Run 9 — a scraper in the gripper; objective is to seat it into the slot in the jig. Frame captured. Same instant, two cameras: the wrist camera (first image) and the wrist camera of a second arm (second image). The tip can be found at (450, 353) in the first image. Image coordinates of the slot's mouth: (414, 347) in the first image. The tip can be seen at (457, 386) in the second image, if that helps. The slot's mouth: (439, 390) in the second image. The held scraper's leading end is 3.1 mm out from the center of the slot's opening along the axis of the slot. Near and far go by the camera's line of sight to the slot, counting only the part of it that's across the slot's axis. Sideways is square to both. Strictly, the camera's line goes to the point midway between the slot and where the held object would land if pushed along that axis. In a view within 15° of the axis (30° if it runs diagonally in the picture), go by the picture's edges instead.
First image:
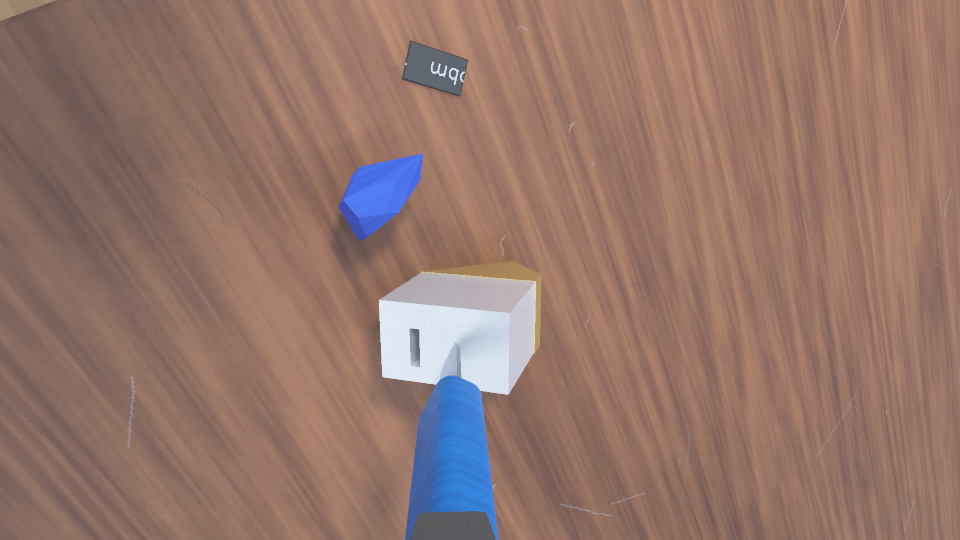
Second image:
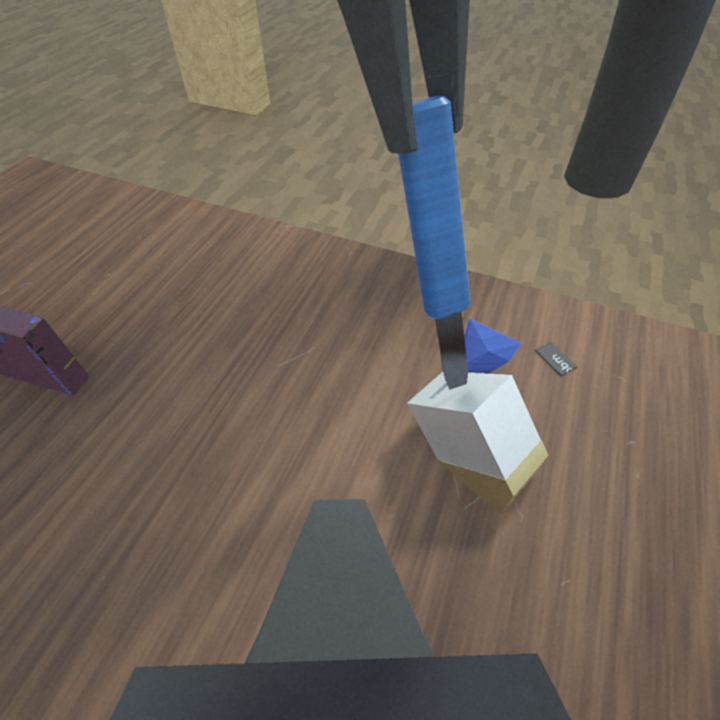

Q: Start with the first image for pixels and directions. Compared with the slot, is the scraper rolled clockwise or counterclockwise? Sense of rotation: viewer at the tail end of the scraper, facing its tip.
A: Clockwise
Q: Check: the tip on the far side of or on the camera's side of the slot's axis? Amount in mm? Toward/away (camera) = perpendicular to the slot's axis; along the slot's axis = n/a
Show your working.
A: The first image: tip at (450, 353), slot at (414, 347)
The second image: tip at (457, 386), slot at (439, 390)
Let g be the gap along the axis, d the offset away from the first image's camera, and s the offset downward in the first image
s ≈ 10.5 mm
In the first image it looks -8.0 mm out along the axis: 0.53 g + 0.85 d - 0.04 s = -8.0
In the second image it looks -2.3 mm out along the axis: 0.91 g + 0.06 d - 0.42 s = -2.3
Solving: g = 3.0 mm, d = -10.8 mm
Final answer: Camera's side, 10.8 mm
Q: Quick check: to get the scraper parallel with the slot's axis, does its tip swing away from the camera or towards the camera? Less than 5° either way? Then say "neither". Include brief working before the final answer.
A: Tip at (450, 353)
50 mm back along its center line: (449, 413)
If it were straight, that would be at (390, 417)
The difference has a component of 39.4 px towards the camera
At about 2.9 px/mm, that's 39.4 / 2.9 = 13.6 mm
Its tail end leans asin(13.6 / 50) = 16° that way, so its tip points away from the camera
Final answer: Towards
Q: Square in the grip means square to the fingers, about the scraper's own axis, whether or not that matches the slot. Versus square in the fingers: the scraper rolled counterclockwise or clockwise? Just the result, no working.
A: Clockwise
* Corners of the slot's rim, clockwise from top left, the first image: (409, 328), (419, 329), (420, 367), (410, 366)
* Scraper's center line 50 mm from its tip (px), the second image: (446, 302)
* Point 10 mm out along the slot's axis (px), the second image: (432, 375)
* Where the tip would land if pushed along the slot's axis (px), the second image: (460, 391)
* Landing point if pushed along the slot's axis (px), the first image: (452, 350)
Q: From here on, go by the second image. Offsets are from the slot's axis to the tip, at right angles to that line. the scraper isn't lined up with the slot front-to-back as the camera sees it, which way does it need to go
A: back, away from the camera
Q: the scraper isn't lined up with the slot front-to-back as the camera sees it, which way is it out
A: forward, toward the camera
